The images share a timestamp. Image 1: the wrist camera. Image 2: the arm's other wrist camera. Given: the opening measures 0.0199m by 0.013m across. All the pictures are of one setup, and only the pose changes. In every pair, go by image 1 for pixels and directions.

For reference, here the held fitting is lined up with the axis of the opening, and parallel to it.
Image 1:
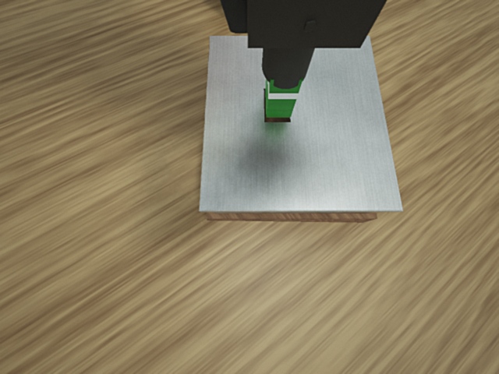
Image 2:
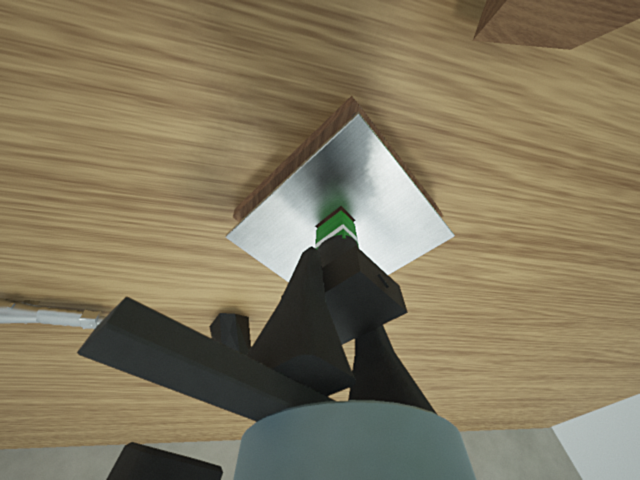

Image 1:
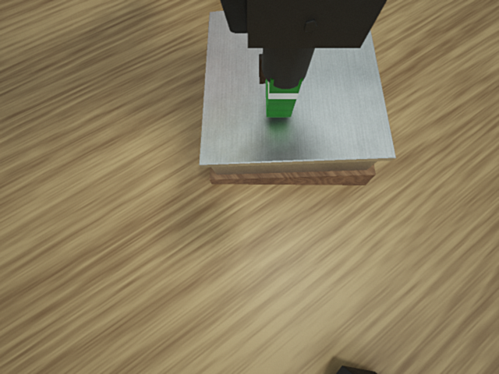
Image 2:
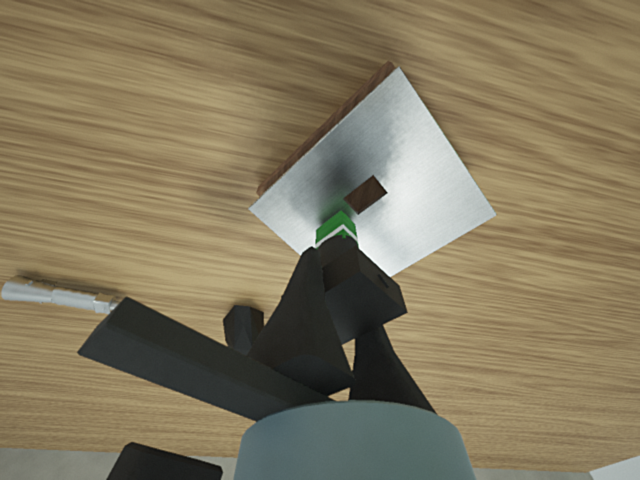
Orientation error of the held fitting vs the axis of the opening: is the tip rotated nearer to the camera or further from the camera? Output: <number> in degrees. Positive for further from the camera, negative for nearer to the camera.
0

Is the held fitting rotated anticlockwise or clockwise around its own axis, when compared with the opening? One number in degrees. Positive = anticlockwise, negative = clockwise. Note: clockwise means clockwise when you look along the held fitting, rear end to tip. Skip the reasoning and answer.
0

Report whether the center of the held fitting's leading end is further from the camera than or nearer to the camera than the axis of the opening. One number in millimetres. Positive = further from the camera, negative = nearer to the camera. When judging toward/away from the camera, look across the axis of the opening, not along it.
-23

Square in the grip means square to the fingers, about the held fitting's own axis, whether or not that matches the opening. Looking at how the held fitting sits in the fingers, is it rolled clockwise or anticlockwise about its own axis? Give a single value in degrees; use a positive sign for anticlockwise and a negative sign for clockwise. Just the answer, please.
0
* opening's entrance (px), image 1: x=271, y=67
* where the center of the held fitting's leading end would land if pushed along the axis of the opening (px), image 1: x=277, y=104
